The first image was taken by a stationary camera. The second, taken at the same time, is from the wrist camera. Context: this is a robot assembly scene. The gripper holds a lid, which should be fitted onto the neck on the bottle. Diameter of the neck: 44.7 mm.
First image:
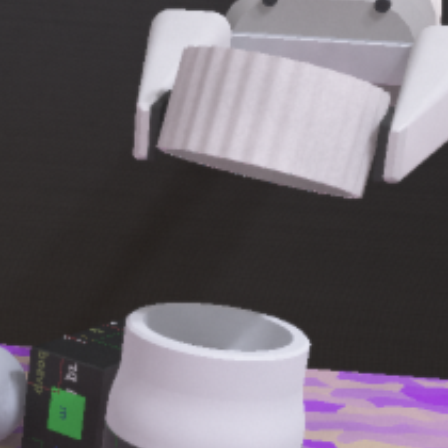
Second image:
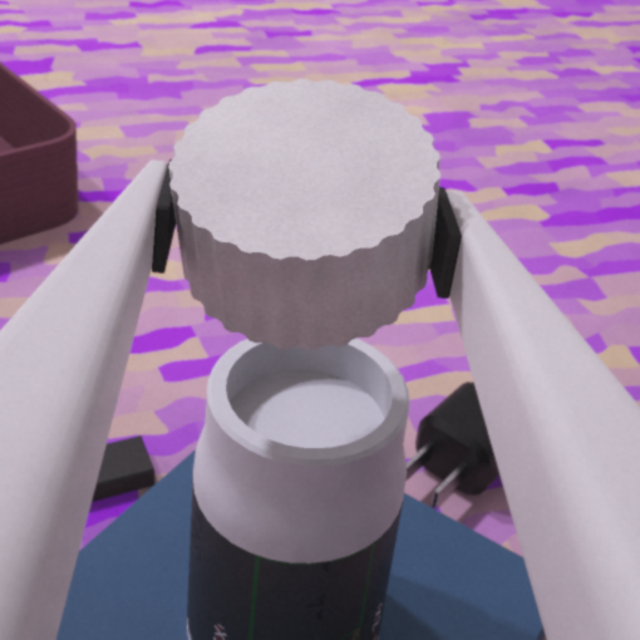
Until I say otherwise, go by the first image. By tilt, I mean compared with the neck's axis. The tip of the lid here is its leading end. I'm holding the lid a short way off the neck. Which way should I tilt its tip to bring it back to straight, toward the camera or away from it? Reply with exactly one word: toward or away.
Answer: away

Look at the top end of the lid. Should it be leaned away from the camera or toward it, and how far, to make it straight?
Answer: Toward the camera, 13 degrees

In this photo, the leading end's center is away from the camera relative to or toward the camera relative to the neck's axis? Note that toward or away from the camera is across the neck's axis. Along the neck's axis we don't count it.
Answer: away

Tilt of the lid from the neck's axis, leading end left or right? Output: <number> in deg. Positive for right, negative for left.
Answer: -7

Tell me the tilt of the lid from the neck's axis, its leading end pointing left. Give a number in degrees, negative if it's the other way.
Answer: 7

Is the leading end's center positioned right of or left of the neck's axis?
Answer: right
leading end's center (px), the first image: (257, 172)
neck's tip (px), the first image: (217, 327)
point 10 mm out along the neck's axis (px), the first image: (223, 288)
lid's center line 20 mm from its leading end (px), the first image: (280, 89)
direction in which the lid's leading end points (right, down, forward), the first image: [-0.25, 0.96, 0.13]
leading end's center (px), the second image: (307, 249)
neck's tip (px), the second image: (309, 387)
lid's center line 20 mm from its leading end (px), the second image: (306, 175)
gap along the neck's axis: 38.3 mm
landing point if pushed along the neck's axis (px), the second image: (292, 398)
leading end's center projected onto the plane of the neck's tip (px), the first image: (234, 326)

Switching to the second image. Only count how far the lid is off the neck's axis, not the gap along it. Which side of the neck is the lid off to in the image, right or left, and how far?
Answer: Left, 3.4 mm
